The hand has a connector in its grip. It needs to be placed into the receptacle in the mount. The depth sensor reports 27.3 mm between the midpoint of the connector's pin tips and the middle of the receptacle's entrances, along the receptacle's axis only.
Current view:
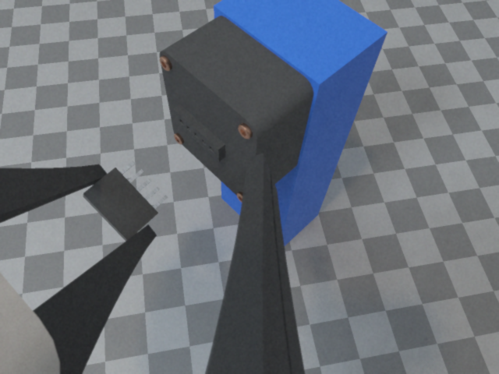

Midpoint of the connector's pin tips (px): (150, 179)
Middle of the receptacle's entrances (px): (196, 135)
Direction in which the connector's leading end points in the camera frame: [0.65, -0.64, 0.40]
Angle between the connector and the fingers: 51.4°
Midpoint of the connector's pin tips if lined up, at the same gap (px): (147, 170)
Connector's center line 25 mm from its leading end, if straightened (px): (102, 214)
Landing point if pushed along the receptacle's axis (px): (197, 144)

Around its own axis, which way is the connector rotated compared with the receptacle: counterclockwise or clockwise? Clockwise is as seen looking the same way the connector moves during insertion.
Clockwise

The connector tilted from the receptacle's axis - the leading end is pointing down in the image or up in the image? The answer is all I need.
Up

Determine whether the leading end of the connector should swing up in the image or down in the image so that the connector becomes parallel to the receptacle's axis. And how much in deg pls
Down, 4.2°

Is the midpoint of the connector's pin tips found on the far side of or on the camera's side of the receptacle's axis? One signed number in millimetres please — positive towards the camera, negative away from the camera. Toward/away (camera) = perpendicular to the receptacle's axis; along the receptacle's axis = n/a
-5.5

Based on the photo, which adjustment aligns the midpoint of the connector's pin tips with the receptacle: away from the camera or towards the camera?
Towards

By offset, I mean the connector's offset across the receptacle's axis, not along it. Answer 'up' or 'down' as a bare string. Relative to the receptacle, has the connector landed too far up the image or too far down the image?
down
